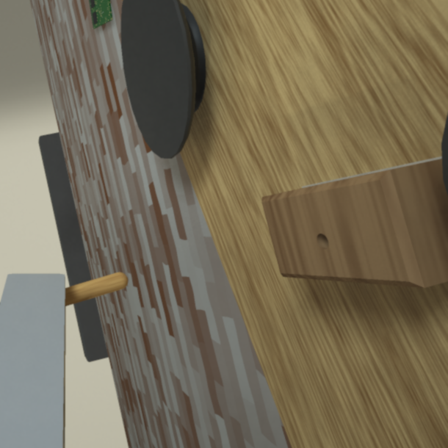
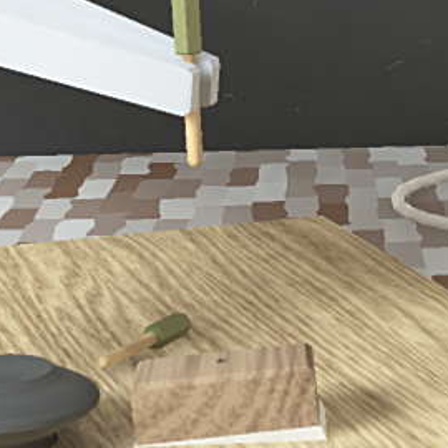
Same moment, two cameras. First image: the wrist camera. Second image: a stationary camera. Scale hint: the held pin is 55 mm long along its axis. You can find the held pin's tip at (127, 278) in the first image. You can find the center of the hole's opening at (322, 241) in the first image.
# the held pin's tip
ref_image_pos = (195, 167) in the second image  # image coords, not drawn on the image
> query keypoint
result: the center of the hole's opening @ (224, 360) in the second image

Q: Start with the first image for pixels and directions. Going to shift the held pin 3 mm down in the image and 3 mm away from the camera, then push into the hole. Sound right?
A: No. Swing the held pin's back end 3° up in the image and 3° towards the camera, pivoting on its tip. Then make that move, and push it straight in.
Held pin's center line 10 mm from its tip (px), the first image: (91, 289)
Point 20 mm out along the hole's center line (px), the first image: (262, 256)
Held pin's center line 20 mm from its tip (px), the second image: (191, 100)
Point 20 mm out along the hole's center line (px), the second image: (217, 296)
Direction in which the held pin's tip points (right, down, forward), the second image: [0.05, 1.00, 0.07]
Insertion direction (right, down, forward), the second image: [0.09, 0.99, 0.13]
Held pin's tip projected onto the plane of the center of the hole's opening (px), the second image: (216, 364)
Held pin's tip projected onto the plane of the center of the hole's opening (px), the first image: (324, 230)
